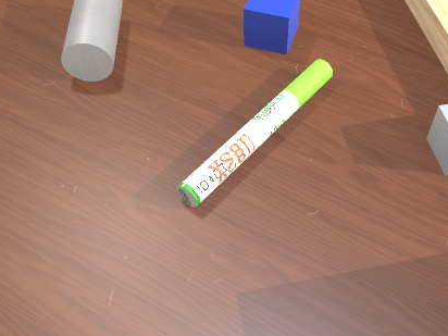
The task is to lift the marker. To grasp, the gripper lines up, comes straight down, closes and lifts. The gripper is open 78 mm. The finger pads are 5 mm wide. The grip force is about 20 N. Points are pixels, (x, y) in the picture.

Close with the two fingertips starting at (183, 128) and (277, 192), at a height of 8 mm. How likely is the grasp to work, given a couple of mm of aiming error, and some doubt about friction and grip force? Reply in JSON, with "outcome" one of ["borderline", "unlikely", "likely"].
{"outcome": "likely"}
